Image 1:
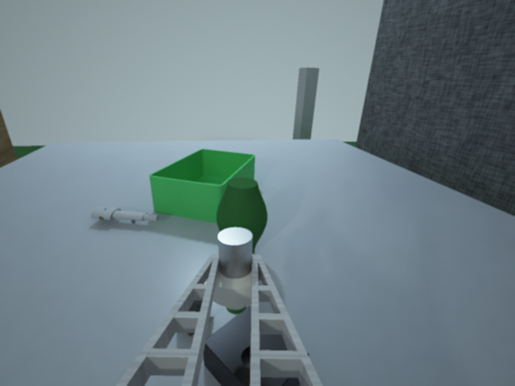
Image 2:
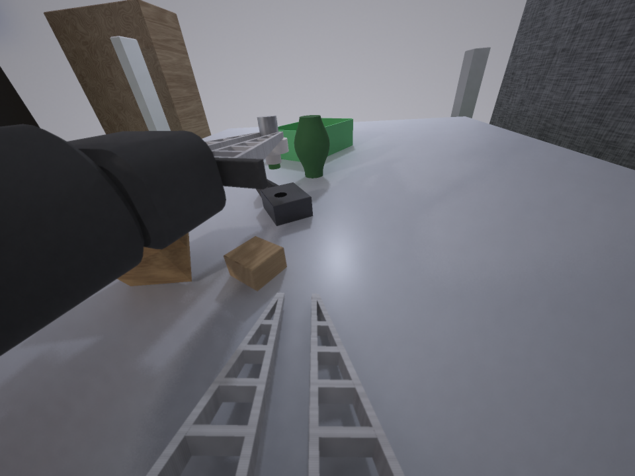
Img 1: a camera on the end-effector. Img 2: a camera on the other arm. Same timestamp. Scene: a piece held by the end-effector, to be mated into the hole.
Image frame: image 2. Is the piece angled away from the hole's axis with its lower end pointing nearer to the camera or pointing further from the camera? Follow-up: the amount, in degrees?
Nearer, 2.8°
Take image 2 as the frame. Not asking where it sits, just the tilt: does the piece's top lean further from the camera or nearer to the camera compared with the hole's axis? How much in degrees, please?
Further, 2.8°
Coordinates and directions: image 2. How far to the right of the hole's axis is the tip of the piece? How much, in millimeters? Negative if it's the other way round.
-1.5
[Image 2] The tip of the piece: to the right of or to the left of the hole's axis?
Left
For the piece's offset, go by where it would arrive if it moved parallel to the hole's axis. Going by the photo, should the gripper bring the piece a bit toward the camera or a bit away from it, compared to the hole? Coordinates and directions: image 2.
A bit toward the camera, 18.3 mm.
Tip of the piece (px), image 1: (236, 306)
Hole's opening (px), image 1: (252, 356)
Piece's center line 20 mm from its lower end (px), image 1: (235, 279)
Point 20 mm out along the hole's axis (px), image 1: (253, 332)
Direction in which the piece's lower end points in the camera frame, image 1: [-0.02, 0.93, 0.36]
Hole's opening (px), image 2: (280, 194)
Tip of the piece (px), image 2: (274, 168)
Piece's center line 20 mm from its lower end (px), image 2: (271, 148)
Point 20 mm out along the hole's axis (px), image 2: (277, 176)
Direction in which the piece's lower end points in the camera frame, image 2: [0.07, 0.86, 0.50]
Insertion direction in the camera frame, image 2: [0.06, 0.84, 0.55]
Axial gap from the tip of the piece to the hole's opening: 23.1 mm
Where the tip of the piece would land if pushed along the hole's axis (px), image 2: (278, 188)
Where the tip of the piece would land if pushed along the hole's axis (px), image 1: (235, 333)
